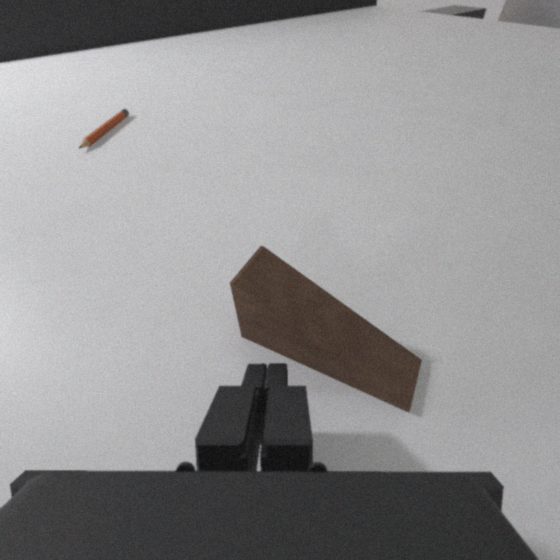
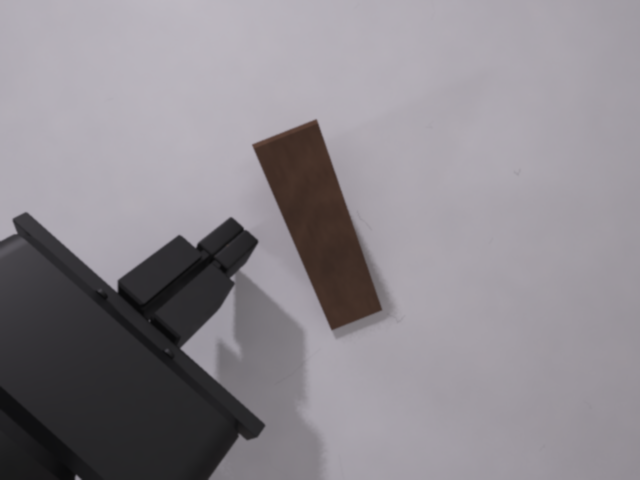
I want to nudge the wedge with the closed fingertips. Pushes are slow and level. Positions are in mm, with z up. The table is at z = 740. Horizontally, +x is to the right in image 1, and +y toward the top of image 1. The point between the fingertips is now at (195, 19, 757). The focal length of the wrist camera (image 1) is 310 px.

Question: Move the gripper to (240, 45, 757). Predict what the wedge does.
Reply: It slides, and turns counterclockwise by about 25° (seen from above).

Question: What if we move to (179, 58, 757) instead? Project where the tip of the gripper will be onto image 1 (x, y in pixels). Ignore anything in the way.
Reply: (241, 320)

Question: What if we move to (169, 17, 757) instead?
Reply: (211, 394)

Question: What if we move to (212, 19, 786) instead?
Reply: (304, 357)

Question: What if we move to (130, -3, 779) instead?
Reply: (85, 425)
